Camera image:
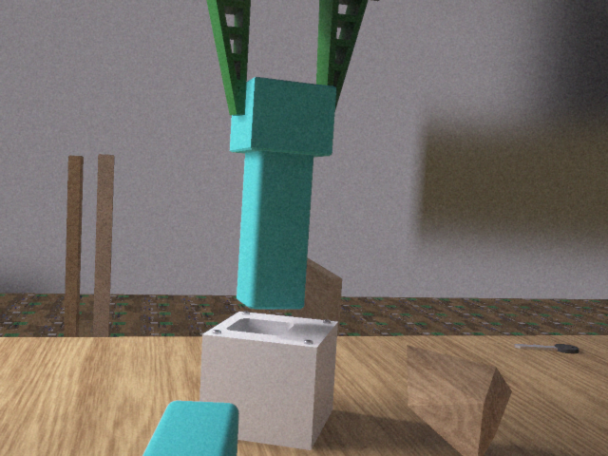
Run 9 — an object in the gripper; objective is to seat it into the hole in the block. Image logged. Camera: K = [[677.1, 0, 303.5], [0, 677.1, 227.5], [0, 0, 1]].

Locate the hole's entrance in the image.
[260, 326]
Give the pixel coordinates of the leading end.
[269, 304]
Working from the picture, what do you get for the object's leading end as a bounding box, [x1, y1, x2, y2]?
[237, 299, 303, 309]
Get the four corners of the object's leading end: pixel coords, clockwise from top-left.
[237, 299], [286, 300], [303, 309], [251, 309]
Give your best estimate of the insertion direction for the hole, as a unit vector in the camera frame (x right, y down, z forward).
[-0.06, 0.99, 0.09]
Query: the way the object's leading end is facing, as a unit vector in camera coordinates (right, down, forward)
[-0.06, 1.00, 0.05]
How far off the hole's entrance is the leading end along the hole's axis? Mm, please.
12 mm
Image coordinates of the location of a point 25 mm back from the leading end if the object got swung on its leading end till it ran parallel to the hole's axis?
[272, 258]
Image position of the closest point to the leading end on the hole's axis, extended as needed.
[262, 303]
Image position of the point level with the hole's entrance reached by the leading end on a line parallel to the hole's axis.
[268, 327]
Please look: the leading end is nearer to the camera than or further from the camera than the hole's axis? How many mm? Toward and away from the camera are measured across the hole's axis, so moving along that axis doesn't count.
Hard to tell from this view: probably between 4 mm nearer and 6 mm further. A closer look or another angle would help.
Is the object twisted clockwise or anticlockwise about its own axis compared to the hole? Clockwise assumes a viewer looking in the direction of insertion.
Anticlockwise
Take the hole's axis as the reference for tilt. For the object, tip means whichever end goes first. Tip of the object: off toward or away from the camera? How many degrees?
Toward, 2°
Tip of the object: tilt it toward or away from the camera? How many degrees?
Away, 2°
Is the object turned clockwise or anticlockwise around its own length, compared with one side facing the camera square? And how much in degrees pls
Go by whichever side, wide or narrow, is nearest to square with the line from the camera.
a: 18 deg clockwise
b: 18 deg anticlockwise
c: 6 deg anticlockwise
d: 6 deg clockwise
b
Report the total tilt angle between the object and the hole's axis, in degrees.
2
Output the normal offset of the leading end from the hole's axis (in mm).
4
